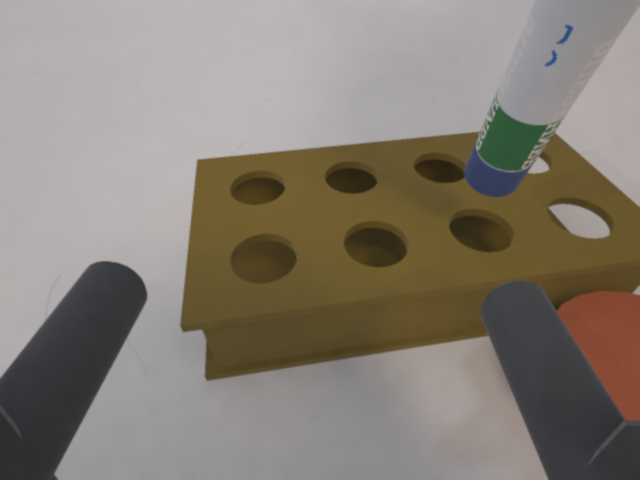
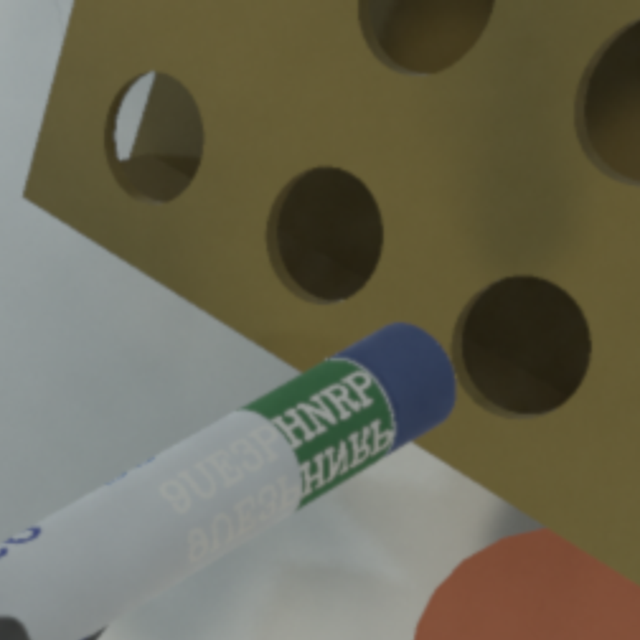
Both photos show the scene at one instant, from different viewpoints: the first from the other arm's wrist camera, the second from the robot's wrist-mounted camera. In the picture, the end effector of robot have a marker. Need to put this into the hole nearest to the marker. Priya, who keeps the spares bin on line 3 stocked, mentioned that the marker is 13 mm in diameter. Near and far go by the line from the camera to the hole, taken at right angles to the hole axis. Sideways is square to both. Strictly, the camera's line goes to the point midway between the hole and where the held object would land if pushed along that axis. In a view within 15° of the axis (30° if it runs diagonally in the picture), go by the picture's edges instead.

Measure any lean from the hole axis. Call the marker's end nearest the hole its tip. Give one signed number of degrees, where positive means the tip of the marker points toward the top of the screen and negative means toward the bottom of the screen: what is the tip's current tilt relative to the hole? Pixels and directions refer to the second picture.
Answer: 5

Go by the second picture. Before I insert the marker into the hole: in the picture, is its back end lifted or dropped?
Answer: Dropped

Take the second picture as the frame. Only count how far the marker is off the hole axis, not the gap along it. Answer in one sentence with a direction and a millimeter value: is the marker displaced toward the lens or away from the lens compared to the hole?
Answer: It is displaced 2.4 mm away from the lens.

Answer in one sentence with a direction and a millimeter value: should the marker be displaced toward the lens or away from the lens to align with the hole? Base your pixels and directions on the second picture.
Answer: It should be displaced 2.4 mm toward the lens.

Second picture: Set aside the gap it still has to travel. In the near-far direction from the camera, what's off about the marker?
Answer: It's too far from the camera.

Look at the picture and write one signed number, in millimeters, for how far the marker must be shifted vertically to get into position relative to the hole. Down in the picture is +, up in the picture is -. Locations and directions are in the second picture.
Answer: +2.3 mm

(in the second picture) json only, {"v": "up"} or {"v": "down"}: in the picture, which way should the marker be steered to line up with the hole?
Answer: {"v": "down"}

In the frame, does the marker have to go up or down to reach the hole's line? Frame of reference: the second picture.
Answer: It has to go down in the frame.

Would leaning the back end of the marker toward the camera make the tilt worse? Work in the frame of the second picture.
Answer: No
